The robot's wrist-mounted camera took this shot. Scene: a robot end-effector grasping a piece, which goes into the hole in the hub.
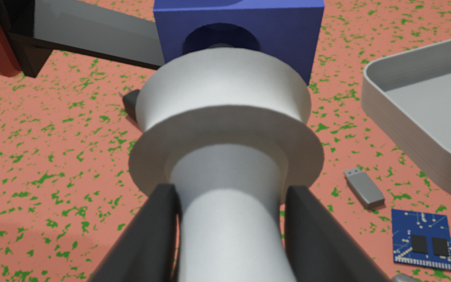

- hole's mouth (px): [221, 54]
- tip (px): [220, 57]
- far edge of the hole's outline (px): [220, 80]
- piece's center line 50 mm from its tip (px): [227, 193]
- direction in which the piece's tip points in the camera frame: [-0.03, -0.77, 0.64]
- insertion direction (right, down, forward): [0.02, -0.83, 0.55]
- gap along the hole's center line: 0.0034 m
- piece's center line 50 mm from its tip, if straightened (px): [217, 203]
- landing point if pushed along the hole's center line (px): [221, 50]
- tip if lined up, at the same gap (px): [221, 62]
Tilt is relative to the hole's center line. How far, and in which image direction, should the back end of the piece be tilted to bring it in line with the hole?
3° to the left
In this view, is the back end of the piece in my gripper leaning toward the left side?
No
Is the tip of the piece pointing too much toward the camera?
No
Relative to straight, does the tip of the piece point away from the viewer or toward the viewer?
away
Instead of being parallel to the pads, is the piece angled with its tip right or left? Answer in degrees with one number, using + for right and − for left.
-3
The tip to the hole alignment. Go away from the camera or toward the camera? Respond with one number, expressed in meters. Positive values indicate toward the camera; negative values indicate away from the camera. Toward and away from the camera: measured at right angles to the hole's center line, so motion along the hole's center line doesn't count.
-0.0020
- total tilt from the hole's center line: 7°
